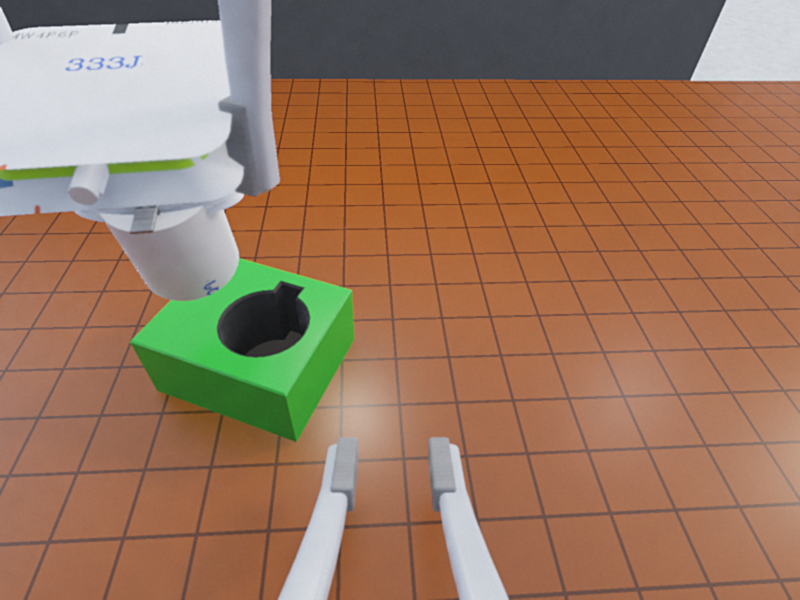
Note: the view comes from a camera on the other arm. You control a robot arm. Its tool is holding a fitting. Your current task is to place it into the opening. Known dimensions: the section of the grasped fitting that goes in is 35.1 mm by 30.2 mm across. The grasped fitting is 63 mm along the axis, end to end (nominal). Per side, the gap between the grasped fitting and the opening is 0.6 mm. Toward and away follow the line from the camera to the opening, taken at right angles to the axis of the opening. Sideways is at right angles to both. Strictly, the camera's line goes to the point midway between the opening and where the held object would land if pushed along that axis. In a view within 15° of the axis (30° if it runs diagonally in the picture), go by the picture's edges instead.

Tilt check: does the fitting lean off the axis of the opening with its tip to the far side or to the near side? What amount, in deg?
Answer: 8.5° to the far side
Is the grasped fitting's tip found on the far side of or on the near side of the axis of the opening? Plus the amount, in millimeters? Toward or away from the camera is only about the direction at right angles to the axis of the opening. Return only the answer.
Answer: 9.3 mm to the far side
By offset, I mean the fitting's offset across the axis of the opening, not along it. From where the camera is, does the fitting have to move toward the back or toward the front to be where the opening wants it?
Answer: front
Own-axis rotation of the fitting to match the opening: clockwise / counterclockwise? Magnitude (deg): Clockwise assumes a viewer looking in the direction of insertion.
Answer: 27.6° clockwise
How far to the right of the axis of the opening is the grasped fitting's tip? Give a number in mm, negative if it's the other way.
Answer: -17.1
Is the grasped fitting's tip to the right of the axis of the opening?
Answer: No
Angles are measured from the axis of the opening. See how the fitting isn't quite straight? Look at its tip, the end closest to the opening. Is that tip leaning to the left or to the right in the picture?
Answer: Right
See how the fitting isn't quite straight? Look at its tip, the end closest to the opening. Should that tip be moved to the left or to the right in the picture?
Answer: Left
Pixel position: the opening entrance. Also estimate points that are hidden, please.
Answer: (264, 321)
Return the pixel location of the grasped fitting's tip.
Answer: (193, 265)
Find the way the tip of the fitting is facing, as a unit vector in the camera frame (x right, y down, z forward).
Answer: [-0.02, 0.57, 0.82]
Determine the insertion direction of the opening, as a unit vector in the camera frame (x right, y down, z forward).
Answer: [-0.03, 0.70, 0.72]
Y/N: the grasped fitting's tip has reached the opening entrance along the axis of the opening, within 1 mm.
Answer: No
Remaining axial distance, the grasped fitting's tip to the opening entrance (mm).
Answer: 25.1 mm
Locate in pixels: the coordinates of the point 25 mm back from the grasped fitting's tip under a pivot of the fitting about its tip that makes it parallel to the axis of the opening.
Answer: (170, 201)
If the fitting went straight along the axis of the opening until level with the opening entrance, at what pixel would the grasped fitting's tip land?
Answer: (211, 317)
